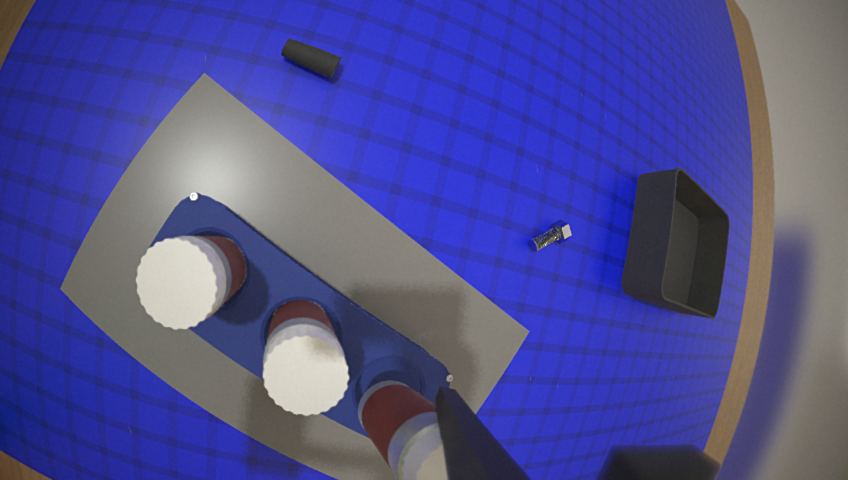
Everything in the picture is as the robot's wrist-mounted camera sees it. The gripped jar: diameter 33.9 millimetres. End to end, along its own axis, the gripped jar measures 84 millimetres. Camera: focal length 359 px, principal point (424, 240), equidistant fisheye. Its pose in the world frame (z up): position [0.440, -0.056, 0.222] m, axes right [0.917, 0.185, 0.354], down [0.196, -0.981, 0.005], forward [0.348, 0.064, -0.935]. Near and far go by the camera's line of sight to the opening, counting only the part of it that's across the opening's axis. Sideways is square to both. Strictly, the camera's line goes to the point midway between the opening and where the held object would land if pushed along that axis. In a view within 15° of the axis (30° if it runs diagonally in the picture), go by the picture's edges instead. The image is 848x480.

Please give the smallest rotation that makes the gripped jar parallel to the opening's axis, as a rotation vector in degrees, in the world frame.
[8, 0, 0]
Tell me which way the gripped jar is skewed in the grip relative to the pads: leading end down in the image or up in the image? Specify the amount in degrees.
13° down
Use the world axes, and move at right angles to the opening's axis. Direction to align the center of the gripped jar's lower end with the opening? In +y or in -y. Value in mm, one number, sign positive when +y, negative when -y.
7.4
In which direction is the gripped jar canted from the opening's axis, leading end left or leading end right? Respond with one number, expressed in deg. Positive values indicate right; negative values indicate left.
-5
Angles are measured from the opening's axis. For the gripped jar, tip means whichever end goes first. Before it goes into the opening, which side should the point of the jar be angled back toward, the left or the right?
It should be angled back toward the right.
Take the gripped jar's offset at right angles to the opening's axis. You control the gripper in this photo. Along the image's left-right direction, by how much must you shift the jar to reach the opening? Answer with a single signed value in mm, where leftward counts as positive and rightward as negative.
-6.3 mm
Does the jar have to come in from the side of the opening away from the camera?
Yes
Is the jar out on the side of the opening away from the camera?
Yes
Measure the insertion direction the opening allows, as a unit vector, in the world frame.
[0.00, 0.00, -1.00]
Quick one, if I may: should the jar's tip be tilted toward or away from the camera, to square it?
Toward
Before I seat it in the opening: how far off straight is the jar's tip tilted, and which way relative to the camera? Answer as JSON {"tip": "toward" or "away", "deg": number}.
{"tip": "away", "deg": 6}
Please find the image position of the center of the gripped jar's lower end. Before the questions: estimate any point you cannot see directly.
(387, 409)
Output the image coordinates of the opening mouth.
(389, 391)
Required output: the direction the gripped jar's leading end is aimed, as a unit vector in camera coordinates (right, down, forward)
[-0.37, 0.14, 0.92]
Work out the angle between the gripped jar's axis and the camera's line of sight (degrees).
24
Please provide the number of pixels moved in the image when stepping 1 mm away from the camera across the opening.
1.5
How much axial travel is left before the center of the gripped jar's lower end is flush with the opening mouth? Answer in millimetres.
8.8 mm
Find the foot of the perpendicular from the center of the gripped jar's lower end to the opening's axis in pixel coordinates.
(393, 397)
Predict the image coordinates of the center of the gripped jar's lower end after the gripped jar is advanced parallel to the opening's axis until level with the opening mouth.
(383, 402)
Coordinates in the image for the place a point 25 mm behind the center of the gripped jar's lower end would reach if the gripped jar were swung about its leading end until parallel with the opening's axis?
(401, 430)
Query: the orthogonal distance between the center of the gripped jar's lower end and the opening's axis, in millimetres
7.7
